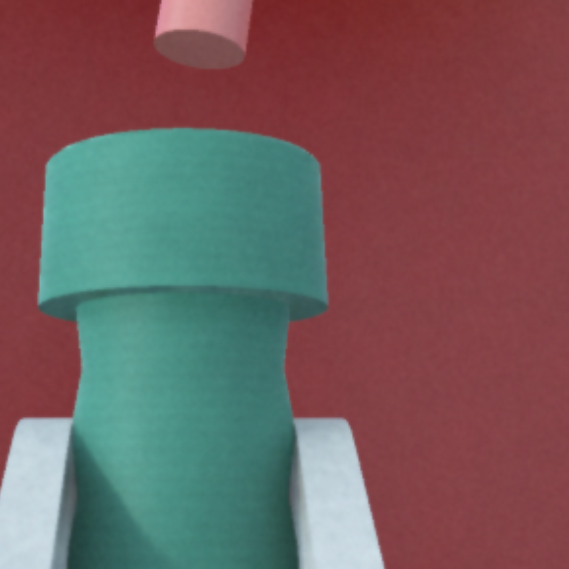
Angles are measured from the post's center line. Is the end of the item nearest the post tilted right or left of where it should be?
left
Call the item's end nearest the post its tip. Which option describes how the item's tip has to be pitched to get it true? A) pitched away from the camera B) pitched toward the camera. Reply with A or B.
A
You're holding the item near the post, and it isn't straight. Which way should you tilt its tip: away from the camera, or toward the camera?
away
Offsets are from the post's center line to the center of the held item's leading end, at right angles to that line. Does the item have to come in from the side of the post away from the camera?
Yes
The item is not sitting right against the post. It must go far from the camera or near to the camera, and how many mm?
Near to the camera, by 3.5 mm.
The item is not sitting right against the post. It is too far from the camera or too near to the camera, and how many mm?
Too far from the camera, by 3.5 mm.
